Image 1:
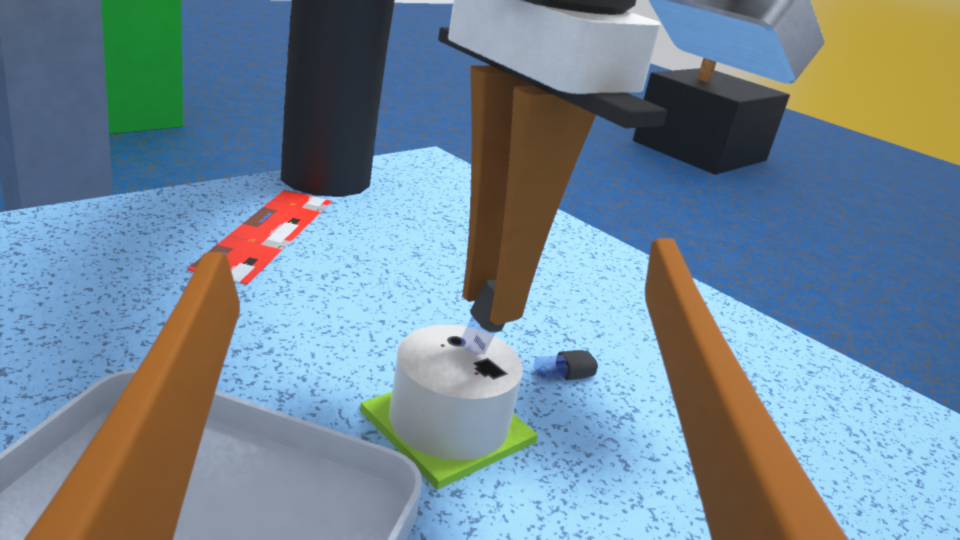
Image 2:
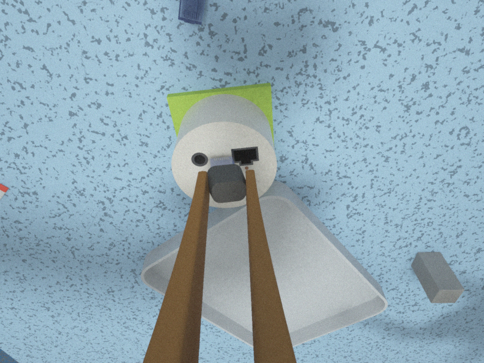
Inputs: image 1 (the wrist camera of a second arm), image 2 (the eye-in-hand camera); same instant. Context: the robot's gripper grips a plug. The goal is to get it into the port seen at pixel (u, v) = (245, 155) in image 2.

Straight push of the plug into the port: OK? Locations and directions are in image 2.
No. Tilt the plug's tail end 8° to the left and 11° away from the viewer, pivoting on its tip. Roll it 5° anticlockwise, as seen from its tail end. Move the plug 13 mm to the right and 2 mm toward the viewer. Then push it straight in.
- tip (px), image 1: [472, 346]
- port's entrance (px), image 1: [490, 368]
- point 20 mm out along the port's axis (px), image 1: [498, 331]
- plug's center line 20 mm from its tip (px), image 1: [489, 312]
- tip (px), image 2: [221, 163]
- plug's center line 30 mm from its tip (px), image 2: [228, 189]
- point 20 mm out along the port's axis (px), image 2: [246, 177]
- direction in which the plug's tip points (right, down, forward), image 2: [-0.16, -0.43, 0.89]
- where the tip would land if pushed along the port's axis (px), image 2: [221, 158]
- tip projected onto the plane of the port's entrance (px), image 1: [471, 354]
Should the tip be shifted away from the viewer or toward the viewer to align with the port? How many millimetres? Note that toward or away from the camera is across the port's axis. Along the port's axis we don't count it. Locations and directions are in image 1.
toward, 8 mm
